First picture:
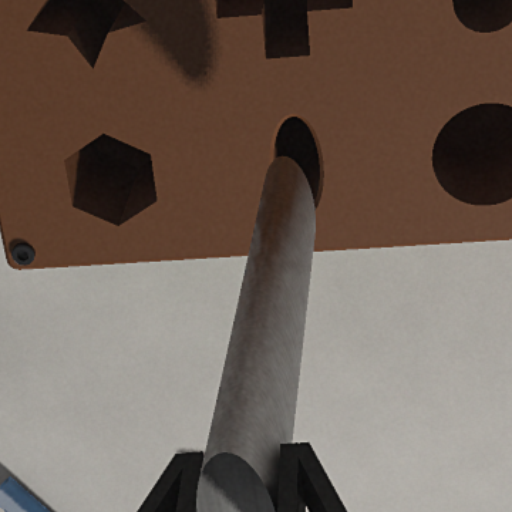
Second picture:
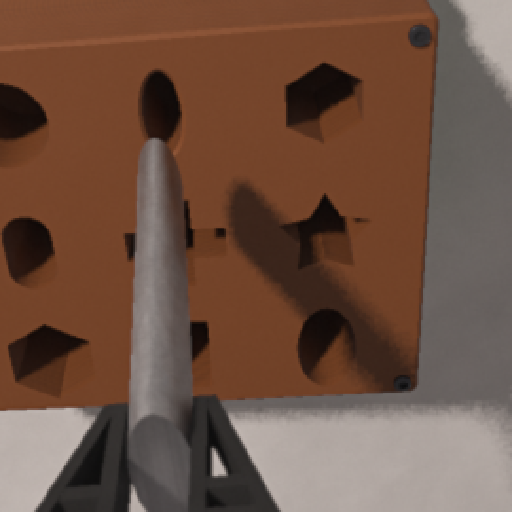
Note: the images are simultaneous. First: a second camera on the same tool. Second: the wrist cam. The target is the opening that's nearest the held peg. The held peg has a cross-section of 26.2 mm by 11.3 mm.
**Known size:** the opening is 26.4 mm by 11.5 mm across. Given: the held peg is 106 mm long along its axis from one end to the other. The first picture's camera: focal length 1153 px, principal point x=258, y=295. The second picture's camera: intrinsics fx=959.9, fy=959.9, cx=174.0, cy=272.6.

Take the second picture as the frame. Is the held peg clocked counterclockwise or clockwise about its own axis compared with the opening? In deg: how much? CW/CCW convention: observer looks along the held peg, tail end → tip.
counterclockwise, 3 deg

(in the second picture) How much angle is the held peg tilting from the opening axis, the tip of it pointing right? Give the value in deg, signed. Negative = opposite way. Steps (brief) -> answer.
Tip at x=160, y=184
50 mm back along its center line: x=161, y=289
If it were straight, that would be at x=150, y=291
The difference has a component of 11.0 px right
At about 4.58 px/mm, that's 11.0 / 4.58 = 2.4 mm
Its tail end leans asin(2.4 / 50) = 3° that way, so its tip points left
Answer: -3

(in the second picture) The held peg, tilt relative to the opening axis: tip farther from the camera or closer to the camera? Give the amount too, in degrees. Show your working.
If it were straight, the held peg would be seen about 28° from end-on
It's seen about 27° from end-on
Its tail end leans 28 - 27 = 1° closer to the camera, so its tip points farther from the camera
Answer: farther, 1 deg

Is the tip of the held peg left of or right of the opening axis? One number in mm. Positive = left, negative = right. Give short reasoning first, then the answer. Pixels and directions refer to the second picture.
Tip at x=160, y=184, opening at x=162, y=115
Gap along the axis ≈ 34.9 mm
Pushed straight in, it lands at x=166, y=128
Its miss has a component of 5.5 px right
Scale that way ≈ 3.43 px/mm
Offset = 5.5 / 3.43 = 1.6 mm
Answer: -1.6

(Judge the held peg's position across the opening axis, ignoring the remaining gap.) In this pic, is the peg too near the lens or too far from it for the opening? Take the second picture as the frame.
Too far
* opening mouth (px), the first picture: x=296, y=168
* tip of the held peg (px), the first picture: x=289, y=211
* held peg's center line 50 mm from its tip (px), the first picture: x=271, y=325
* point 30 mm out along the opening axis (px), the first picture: x=295, y=218
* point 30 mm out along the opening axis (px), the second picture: x=156, y=162
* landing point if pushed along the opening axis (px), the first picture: x=292, y=153
